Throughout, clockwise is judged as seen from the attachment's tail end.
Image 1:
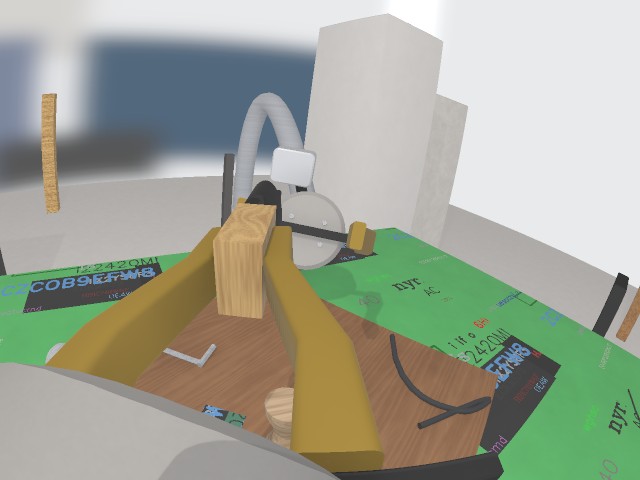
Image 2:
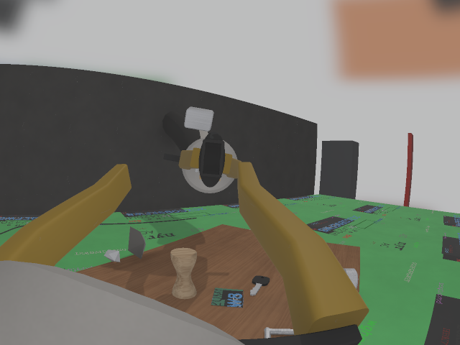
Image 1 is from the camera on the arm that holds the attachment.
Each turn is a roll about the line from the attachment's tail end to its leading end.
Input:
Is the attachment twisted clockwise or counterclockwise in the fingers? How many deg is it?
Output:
6° clockwise
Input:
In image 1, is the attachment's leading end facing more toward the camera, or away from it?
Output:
away
